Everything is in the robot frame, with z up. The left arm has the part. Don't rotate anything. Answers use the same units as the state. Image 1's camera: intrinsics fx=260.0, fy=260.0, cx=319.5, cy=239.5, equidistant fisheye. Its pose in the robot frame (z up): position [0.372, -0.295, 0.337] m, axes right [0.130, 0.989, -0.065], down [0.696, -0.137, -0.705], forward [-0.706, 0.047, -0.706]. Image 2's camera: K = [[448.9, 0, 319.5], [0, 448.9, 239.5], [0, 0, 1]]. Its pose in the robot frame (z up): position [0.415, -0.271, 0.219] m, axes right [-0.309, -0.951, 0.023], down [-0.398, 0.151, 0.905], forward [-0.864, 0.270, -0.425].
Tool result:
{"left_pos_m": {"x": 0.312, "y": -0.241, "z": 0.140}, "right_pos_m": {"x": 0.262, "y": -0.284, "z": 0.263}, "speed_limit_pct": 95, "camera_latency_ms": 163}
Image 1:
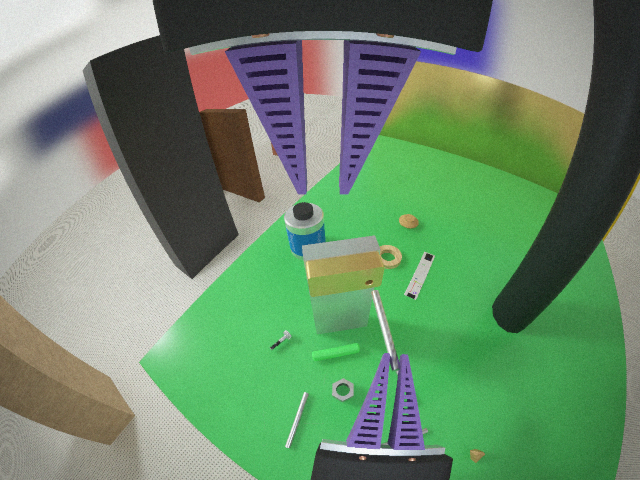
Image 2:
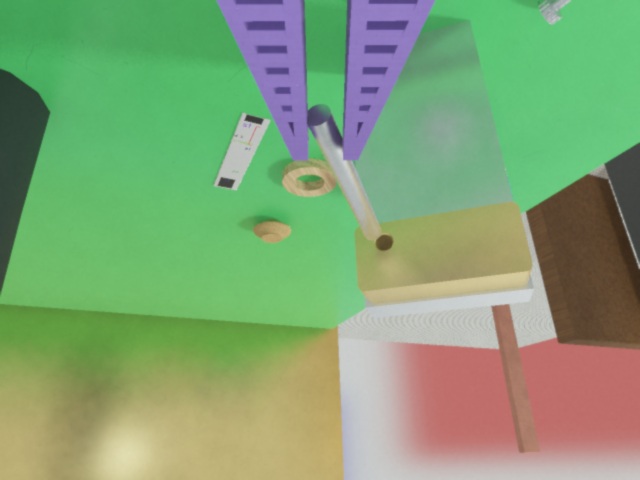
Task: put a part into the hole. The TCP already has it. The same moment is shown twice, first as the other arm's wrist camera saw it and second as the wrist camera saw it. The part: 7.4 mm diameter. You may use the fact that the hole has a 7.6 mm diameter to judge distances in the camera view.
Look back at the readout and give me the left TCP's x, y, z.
{"x": 0.312, "y": -0.241, "z": 0.140}
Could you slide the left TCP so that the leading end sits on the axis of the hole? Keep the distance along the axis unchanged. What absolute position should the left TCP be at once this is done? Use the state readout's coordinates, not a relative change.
{"x": 0.312, "y": -0.244, "z": 0.140}
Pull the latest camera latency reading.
163 ms
